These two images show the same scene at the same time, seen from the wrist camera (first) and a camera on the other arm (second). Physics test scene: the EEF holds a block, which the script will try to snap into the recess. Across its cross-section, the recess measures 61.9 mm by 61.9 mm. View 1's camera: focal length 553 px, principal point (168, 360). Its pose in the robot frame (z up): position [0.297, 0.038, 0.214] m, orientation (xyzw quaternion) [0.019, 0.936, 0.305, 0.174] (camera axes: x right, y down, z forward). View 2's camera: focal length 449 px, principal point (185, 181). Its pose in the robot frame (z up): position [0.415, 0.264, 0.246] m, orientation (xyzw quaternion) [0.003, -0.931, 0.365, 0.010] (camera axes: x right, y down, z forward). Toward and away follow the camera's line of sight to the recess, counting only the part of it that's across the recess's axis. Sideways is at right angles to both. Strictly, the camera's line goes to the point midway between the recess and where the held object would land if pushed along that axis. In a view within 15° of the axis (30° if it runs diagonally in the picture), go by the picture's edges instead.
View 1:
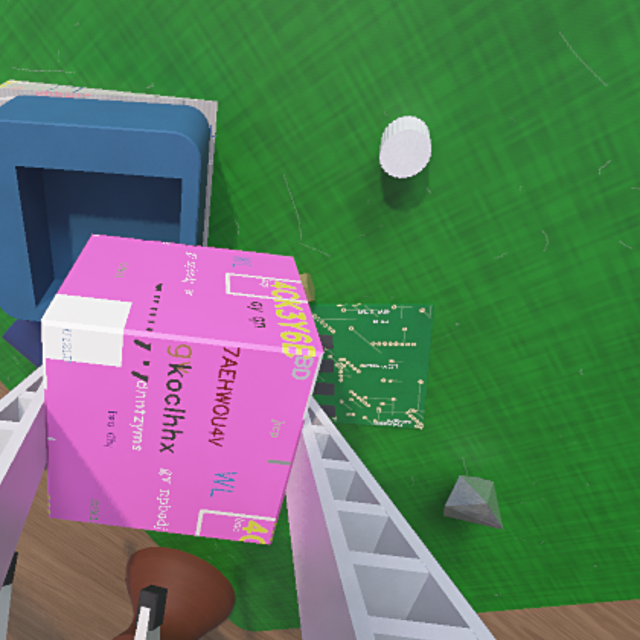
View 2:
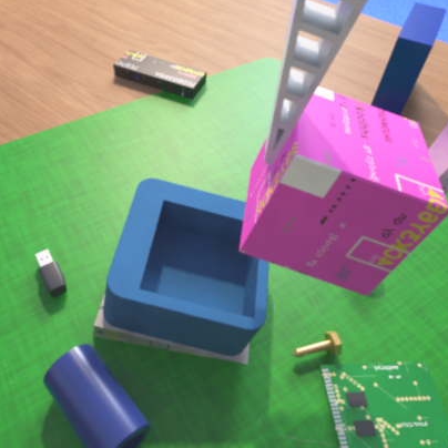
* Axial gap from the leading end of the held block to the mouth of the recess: 47.1 mm
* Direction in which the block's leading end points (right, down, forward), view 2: [-0.27, 0.70, 0.66]
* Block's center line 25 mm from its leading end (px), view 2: (326, 191)
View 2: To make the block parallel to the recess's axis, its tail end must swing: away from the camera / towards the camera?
Towards
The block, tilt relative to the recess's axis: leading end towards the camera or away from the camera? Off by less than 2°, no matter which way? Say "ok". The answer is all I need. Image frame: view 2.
Towards
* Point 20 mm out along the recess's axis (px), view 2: (213, 234)
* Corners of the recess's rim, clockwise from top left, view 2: (163, 199), (261, 225), (254, 318), (139, 289)
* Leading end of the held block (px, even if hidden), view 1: (182, 332)
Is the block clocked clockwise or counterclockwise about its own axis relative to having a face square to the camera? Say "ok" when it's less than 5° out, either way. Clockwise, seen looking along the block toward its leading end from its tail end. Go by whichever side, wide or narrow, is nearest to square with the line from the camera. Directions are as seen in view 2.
Counterclockwise
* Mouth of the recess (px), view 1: (101, 250)
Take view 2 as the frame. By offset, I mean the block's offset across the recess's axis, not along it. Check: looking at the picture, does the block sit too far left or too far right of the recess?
Too far right
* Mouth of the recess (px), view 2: (205, 254)
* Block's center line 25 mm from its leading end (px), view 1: (177, 373)
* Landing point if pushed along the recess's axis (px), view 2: (270, 274)
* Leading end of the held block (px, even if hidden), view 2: (302, 227)
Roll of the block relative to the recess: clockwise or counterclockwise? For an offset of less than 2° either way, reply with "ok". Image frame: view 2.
Clockwise
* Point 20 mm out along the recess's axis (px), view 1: (88, 274)
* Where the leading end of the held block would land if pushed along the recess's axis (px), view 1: (197, 264)
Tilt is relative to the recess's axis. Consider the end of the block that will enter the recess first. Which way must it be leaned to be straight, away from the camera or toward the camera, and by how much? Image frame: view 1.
Toward the camera, 7°
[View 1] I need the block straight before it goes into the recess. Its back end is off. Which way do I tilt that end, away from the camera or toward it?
Away from the camera.
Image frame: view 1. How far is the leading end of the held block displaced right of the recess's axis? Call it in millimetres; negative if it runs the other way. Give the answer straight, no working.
37.1
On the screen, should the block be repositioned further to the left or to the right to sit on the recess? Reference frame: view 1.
It should be repositioned further to the left.
